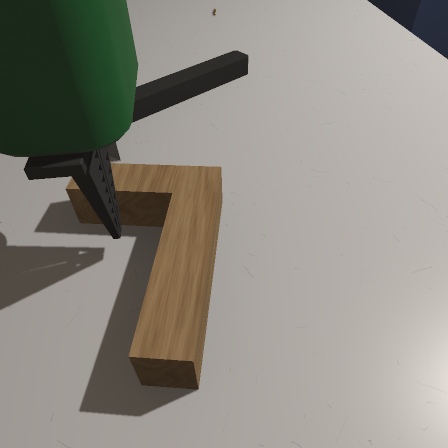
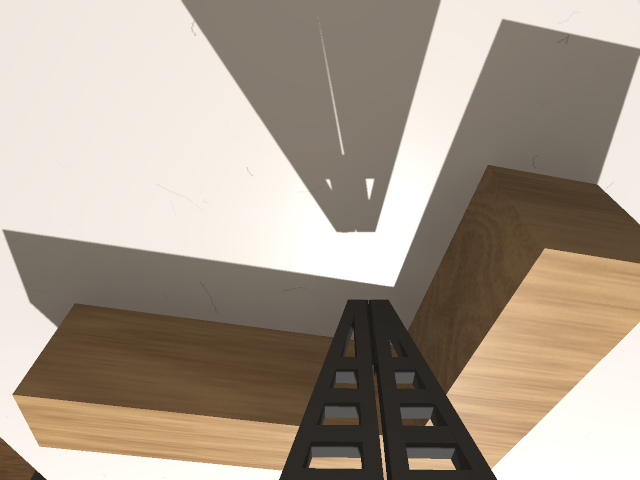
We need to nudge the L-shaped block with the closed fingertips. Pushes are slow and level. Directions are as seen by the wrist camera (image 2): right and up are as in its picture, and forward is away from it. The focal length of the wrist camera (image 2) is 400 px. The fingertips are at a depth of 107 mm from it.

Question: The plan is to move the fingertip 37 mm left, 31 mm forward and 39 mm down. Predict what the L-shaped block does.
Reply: It slides, and turns counterclockwise by about 15° (seen from above).

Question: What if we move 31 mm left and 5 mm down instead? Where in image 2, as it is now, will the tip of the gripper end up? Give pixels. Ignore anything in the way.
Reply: [252, 324]

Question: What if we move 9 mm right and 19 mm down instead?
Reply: [401, 376]
